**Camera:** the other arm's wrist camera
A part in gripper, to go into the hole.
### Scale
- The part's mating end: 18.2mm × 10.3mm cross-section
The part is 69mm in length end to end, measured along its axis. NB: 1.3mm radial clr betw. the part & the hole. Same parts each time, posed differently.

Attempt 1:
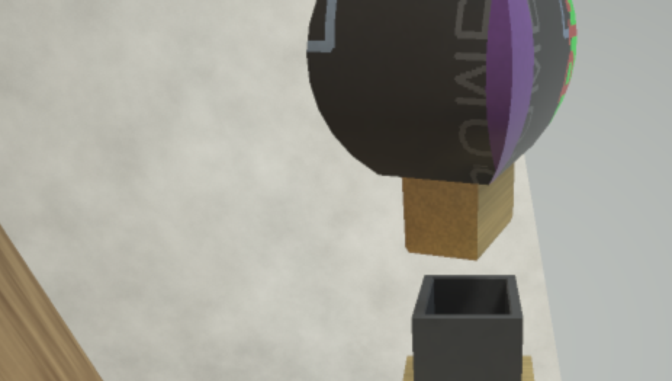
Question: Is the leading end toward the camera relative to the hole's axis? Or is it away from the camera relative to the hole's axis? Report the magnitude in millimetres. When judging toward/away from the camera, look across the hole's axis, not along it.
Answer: toward, 8.4 mm
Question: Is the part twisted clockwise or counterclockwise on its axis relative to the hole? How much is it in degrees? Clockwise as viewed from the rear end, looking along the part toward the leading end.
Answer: clockwise, 17°
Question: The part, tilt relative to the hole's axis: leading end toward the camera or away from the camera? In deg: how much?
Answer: away, 8°

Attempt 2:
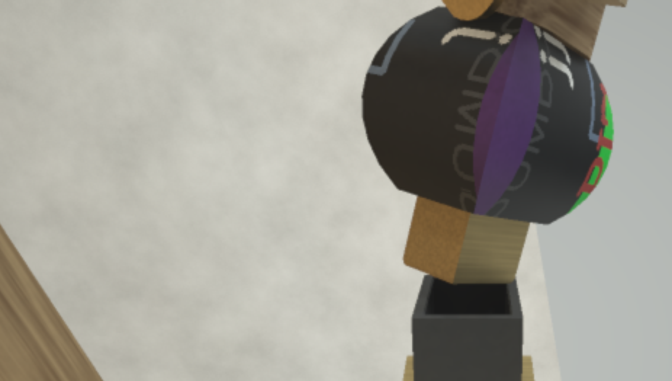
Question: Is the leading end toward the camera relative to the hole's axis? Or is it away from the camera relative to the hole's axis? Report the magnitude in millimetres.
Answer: away, 2.0 mm
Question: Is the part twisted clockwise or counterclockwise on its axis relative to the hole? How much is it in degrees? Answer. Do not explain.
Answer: clockwise, 35°
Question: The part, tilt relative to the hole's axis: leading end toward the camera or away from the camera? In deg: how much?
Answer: toward, 5°

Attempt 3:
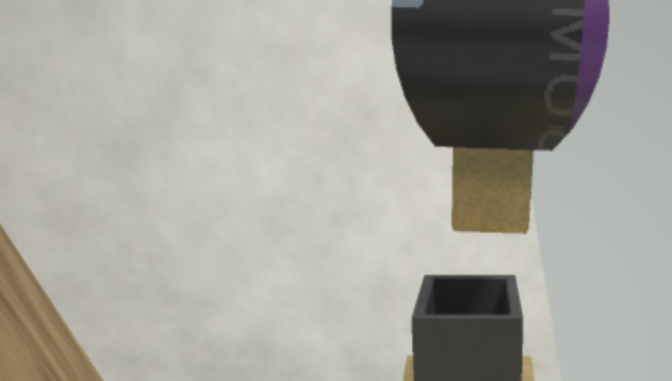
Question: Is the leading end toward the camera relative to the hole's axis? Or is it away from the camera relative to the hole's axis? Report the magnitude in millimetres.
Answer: toward, 7.5 mm
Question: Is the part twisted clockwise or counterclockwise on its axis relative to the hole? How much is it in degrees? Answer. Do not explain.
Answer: 0°
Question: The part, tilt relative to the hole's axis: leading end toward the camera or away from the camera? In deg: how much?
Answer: away, 1°
